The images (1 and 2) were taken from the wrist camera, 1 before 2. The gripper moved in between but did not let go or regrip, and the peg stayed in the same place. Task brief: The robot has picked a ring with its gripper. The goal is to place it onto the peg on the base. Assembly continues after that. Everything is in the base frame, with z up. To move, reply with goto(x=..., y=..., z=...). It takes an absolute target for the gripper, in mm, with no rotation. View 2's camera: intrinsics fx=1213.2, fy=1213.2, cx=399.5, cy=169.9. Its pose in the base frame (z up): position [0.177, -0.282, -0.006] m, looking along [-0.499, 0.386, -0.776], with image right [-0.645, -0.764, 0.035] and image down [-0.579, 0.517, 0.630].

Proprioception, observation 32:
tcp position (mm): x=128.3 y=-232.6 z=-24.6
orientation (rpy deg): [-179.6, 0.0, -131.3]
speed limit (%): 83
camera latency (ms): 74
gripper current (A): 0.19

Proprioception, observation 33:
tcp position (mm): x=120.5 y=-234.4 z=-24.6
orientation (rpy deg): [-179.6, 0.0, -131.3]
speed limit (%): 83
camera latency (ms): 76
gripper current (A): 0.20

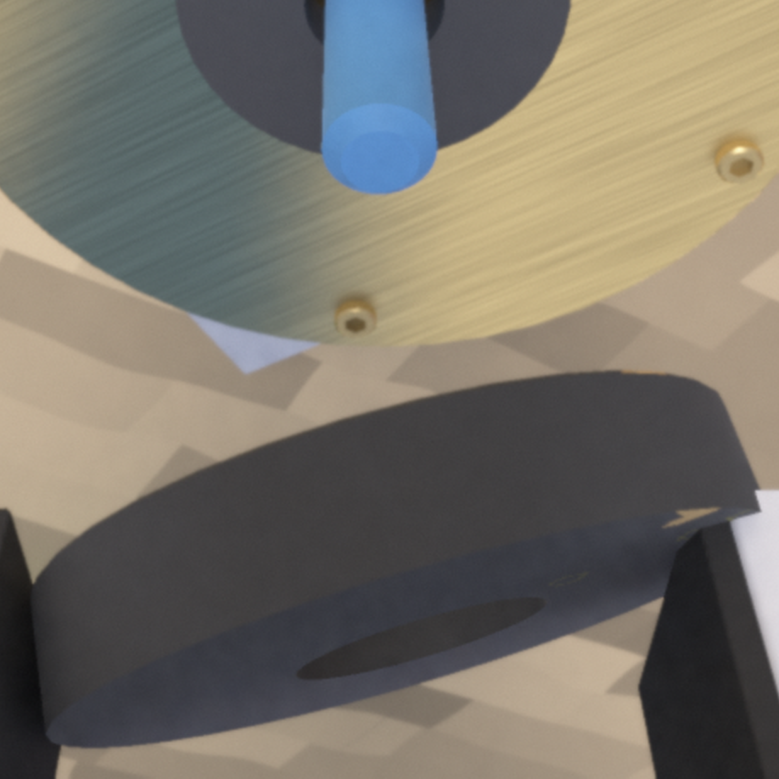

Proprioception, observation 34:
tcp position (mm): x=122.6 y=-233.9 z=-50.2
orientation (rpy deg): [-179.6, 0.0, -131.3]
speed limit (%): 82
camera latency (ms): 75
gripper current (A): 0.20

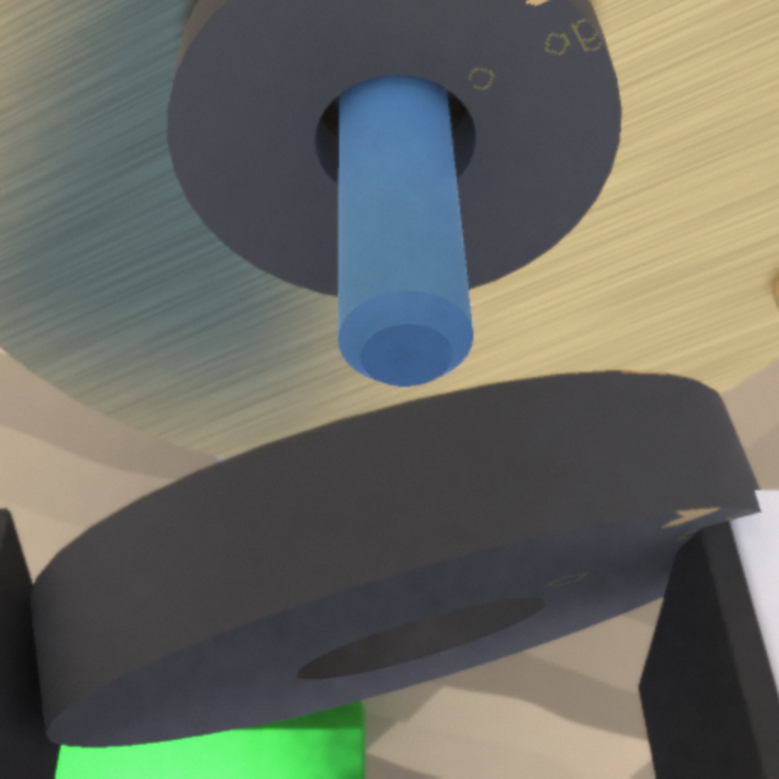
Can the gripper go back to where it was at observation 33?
goto(x=120.5, y=-234.4, z=-24.6)
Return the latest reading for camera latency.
75 ms
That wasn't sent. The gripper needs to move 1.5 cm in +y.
goto(x=122.6, y=-218.9, z=-50.2)
